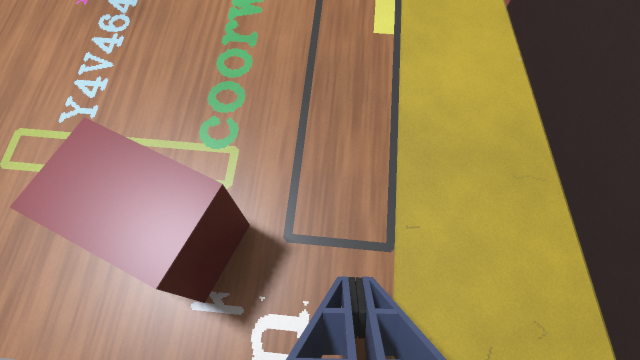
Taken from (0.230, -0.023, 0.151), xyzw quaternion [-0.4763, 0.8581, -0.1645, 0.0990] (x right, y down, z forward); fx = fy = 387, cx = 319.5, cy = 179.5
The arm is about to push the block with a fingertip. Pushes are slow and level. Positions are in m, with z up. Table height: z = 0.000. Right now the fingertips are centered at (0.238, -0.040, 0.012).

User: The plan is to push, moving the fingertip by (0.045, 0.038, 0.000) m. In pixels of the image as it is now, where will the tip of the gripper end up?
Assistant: (199, 238)

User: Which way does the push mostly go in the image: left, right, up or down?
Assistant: left

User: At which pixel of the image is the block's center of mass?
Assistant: (149, 217)

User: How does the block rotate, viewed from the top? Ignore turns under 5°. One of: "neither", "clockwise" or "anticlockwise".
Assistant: neither
